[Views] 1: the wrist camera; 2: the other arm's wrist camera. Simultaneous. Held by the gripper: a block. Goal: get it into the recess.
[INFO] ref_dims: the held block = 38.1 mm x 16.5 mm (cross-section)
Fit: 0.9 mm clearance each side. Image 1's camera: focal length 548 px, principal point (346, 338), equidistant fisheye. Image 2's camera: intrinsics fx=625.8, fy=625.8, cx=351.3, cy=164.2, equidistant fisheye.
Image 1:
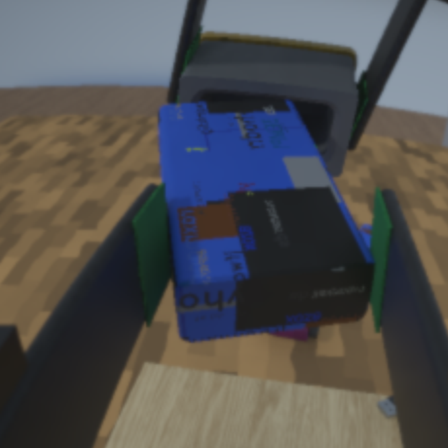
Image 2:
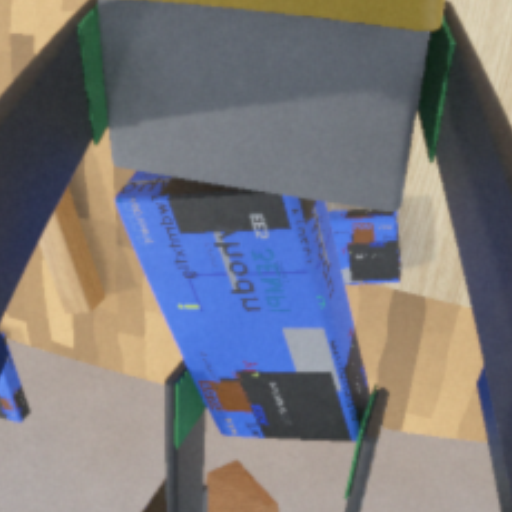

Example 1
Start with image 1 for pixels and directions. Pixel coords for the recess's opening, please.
(263, 127)
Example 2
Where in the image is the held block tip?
(225, 126)
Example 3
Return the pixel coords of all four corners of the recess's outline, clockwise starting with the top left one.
(197, 94), (336, 108), (326, 161), (196, 147)
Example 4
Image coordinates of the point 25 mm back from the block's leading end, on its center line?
(239, 172)
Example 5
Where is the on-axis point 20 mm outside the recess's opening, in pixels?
(257, 162)
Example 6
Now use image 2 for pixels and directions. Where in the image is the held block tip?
(210, 172)
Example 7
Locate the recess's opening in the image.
(268, 145)
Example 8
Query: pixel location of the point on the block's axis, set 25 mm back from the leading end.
(244, 275)
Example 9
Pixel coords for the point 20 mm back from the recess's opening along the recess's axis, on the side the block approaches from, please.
(266, 231)
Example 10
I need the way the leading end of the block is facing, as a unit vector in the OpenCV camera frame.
[-0.17, -0.87, -0.46]
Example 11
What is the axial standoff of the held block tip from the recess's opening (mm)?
6.1
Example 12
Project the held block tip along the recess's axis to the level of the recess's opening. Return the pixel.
(210, 144)
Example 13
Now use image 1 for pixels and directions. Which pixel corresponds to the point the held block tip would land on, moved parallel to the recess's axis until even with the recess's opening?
(228, 116)
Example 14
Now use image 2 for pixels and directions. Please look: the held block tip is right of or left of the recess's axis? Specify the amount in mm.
10.9 mm left
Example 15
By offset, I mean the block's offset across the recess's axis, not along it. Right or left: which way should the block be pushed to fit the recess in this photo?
It should be pushed to the right.
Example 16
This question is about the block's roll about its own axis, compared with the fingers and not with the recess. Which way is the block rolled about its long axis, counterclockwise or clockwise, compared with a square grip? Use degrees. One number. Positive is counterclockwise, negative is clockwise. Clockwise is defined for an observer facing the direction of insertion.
-5
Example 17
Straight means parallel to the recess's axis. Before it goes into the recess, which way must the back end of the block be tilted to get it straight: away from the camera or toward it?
The back end must be tilted 6° away from the camera.
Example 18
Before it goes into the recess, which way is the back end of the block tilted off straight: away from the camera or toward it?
The back end is tilted 6° toward the camera.
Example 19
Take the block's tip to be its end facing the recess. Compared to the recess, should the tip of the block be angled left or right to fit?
Right.
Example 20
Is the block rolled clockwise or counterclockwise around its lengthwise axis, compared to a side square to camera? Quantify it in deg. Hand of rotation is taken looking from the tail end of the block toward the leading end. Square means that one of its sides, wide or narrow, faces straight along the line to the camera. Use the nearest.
28° counterclockwise
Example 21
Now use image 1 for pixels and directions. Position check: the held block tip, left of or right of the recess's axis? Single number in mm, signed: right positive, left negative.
-10.8
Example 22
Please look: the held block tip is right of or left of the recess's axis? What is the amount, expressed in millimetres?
10.8 mm left
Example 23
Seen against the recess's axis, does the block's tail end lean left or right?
right
